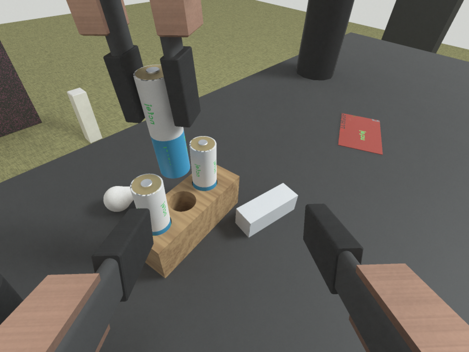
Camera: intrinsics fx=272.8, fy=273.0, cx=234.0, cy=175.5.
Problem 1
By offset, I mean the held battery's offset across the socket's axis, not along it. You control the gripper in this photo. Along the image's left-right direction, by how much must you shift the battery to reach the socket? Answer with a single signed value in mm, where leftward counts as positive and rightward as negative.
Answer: -1.9 mm

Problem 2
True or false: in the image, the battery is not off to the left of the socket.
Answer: False

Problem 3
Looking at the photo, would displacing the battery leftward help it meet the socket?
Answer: No

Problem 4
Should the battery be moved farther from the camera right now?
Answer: Yes

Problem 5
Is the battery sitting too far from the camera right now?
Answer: No

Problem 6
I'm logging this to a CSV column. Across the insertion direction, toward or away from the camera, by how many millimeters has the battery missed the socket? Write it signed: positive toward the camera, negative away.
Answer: 3.6

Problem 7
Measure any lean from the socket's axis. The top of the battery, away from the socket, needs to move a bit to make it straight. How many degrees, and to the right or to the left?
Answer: 4° to the right
